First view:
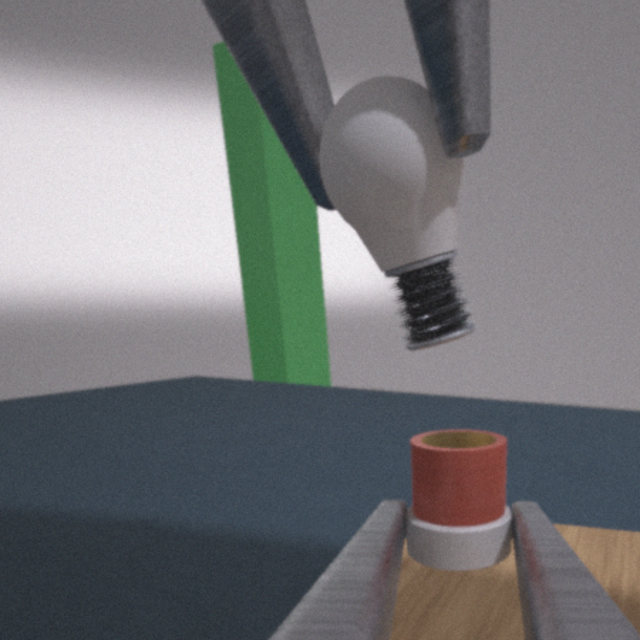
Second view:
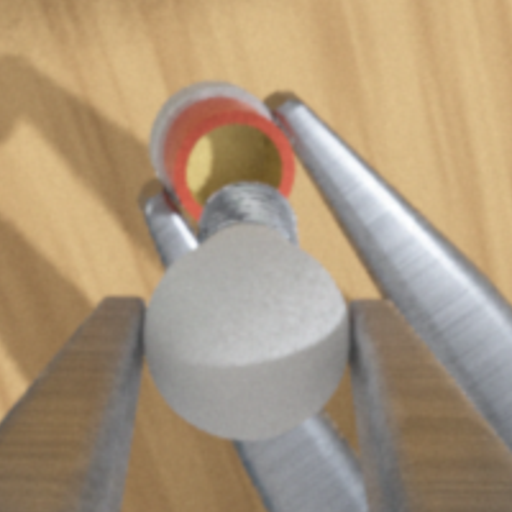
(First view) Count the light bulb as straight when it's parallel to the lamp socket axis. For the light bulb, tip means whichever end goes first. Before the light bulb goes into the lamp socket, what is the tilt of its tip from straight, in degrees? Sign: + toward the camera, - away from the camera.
-3.1°
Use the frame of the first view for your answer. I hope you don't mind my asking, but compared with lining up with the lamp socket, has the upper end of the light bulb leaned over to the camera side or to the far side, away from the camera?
Camera side
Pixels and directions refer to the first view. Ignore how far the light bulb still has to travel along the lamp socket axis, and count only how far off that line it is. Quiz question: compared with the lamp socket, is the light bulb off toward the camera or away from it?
Toward it
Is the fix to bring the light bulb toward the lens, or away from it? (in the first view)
Away from the lens, 2 mm.
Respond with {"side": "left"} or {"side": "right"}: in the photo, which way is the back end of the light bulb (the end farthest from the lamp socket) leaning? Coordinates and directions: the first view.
{"side": "left"}
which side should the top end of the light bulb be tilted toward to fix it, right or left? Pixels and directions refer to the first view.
right
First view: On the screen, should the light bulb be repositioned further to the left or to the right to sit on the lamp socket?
It should be repositioned further to the right.
